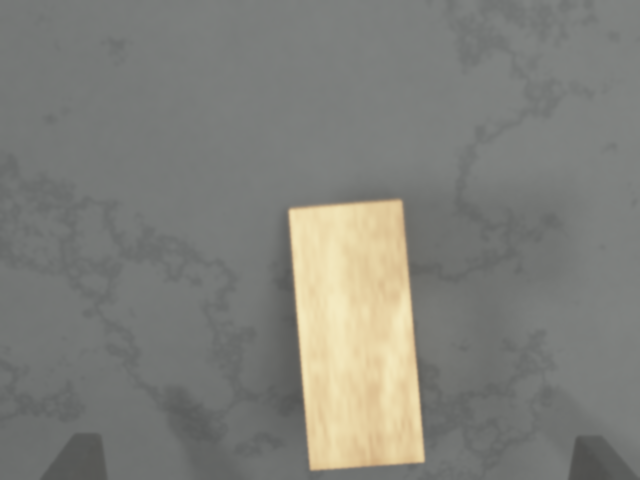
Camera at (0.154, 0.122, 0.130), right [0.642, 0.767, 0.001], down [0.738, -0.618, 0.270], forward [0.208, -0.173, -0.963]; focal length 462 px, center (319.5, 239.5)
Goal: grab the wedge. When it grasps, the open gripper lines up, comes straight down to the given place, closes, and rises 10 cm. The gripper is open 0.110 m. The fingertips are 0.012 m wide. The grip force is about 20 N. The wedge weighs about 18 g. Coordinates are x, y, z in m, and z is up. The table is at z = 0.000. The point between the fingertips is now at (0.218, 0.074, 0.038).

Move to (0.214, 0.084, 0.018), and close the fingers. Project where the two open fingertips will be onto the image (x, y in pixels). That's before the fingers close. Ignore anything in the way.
(153, 375) and (556, 377)

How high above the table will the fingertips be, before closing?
0.018 m

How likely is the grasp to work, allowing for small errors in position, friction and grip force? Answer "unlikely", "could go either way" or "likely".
could go either way

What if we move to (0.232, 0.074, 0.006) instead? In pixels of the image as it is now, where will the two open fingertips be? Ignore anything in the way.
(186, 412) and (540, 413)
